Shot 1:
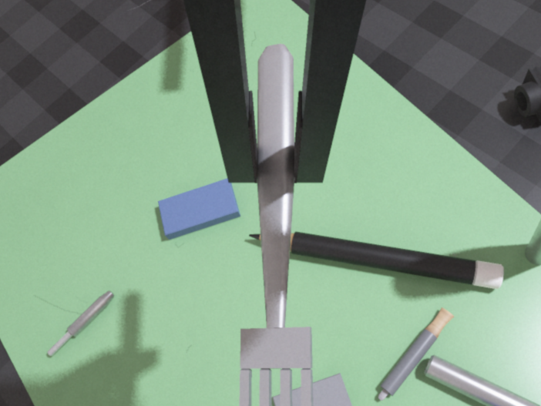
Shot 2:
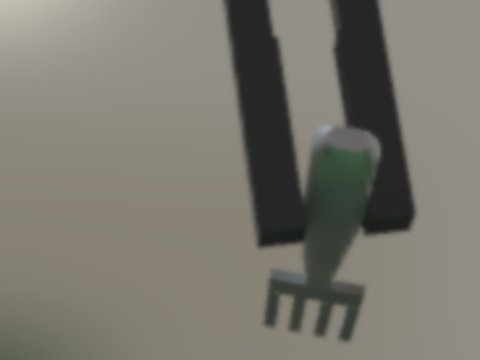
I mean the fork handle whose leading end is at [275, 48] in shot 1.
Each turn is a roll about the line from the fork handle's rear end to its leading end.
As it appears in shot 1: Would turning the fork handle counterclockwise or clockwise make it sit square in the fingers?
Clockwise
